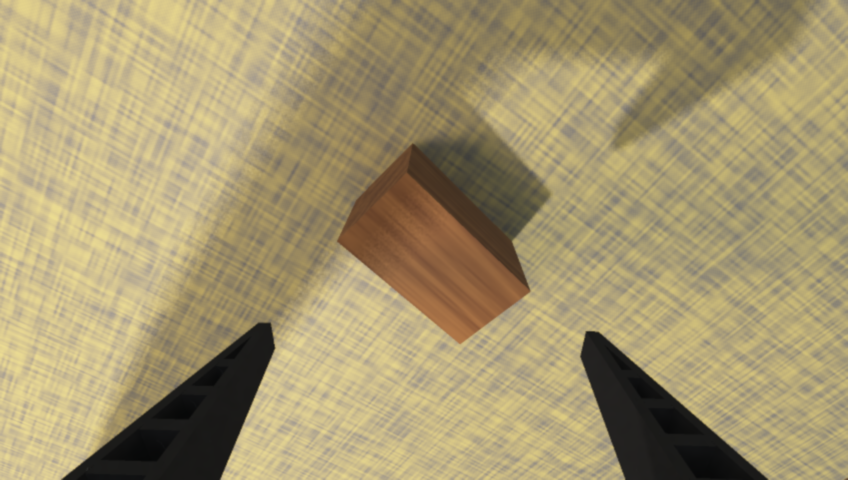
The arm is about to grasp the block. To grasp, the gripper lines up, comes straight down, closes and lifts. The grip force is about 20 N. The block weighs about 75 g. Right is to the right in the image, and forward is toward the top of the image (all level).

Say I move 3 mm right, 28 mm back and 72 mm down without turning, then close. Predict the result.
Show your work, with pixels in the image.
Open fingertips: [336, 289] and [533, 294]
Their height above the table: 12 mm
Way in: clear.
The fingers overlap it by 34 mm from their tips.
They meet a corner or a slope.
That's too steep for friction to hold.
Answer: It slips out as the fingers close.

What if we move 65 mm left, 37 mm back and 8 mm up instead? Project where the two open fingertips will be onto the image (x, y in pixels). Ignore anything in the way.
[93, 433] and [379, 442]

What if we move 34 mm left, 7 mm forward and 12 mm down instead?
[181, 295] and [473, 302]
